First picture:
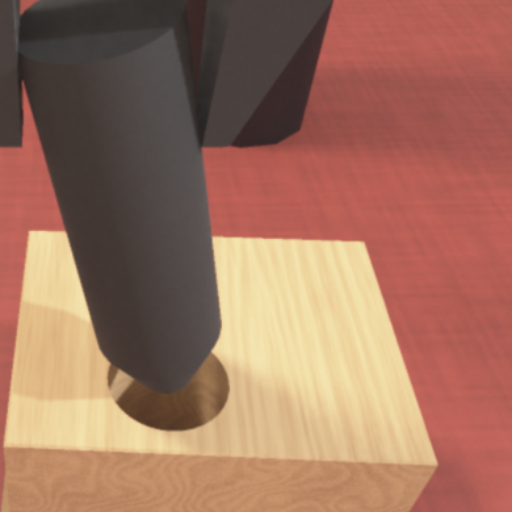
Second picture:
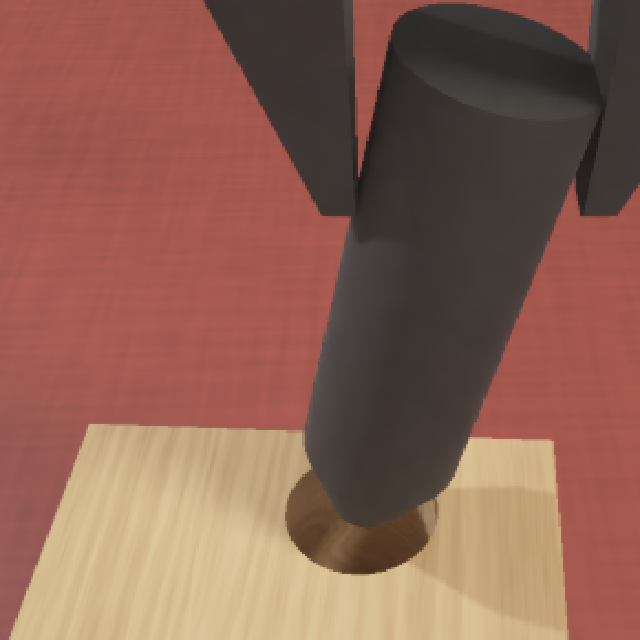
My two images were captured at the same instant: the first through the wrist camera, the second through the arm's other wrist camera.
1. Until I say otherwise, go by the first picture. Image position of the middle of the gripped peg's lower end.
(167, 373)
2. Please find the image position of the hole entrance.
(168, 380)
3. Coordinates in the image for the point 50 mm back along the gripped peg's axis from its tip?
(135, 214)
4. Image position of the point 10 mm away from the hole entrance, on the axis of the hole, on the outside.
(172, 353)
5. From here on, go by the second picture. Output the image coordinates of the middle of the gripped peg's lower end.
(363, 501)
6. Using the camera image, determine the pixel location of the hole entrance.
(361, 510)
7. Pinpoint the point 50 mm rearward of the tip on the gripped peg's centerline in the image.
(424, 305)
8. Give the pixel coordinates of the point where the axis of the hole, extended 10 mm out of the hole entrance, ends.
(359, 476)
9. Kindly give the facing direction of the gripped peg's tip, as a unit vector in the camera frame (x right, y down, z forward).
[-0.21, 0.69, 0.70]
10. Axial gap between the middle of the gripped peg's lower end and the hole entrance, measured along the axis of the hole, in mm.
3 mm
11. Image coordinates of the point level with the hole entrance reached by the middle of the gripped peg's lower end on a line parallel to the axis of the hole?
(364, 510)
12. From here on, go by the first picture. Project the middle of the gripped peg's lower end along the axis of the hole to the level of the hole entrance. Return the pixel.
(166, 380)
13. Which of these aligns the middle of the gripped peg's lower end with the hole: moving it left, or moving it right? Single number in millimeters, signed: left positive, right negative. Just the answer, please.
-1
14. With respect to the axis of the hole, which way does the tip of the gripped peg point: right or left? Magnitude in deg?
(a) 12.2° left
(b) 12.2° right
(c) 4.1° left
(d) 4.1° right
b
